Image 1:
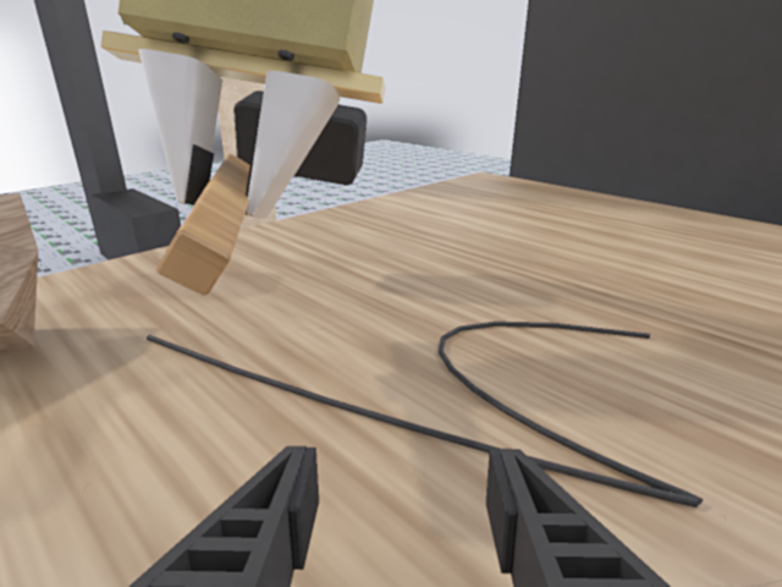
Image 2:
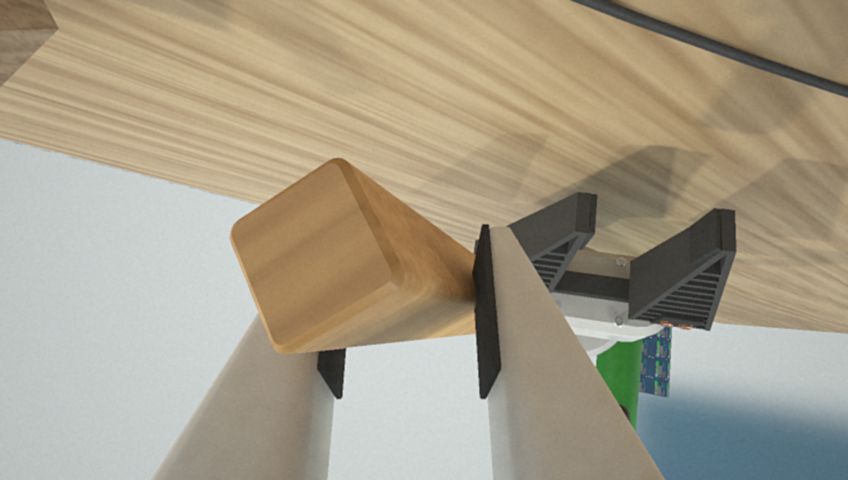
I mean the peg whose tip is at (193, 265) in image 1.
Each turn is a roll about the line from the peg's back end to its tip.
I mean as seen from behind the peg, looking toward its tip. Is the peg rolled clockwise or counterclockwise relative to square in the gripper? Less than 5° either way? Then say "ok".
Counterclockwise

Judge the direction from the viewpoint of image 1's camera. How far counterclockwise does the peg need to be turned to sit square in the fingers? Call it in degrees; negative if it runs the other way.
28

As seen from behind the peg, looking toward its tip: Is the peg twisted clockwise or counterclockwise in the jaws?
Counterclockwise

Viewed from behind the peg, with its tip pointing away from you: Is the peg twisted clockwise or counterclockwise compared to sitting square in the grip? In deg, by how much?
28° counterclockwise
